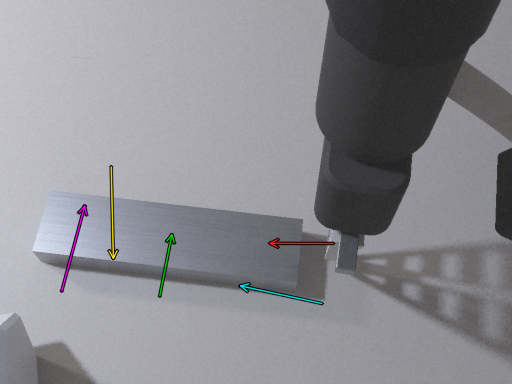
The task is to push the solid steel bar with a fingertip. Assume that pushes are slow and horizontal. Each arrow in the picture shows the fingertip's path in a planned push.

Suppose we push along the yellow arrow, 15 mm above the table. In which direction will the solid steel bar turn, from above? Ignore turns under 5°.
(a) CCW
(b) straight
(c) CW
a
